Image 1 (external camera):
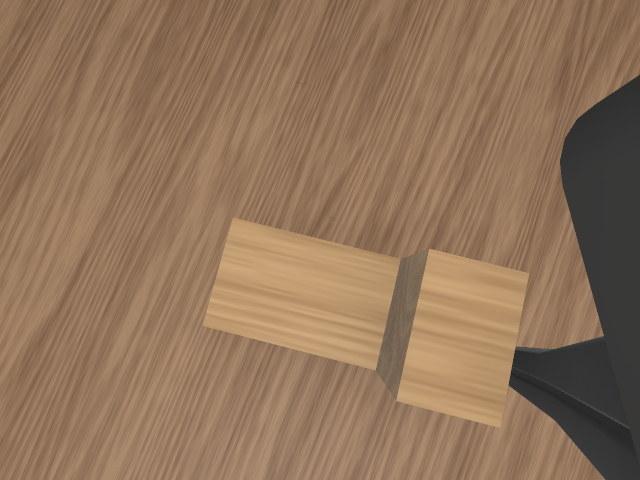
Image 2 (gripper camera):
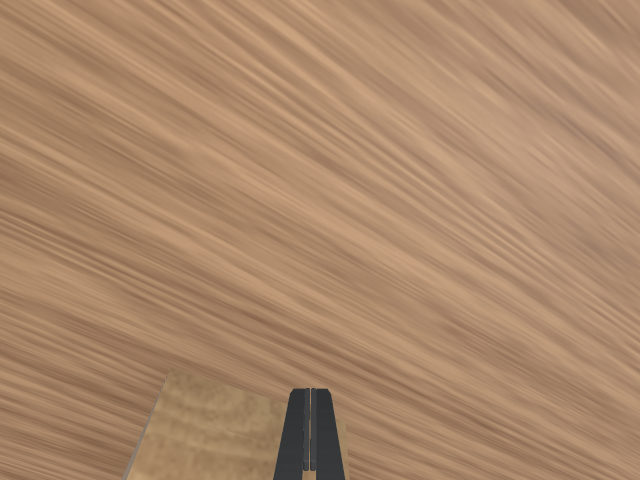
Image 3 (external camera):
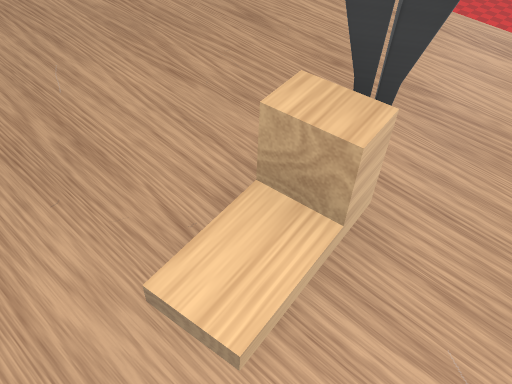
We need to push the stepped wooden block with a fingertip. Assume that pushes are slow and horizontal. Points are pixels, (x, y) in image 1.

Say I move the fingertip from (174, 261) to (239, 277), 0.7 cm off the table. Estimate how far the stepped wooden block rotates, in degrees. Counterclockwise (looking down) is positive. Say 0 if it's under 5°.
0
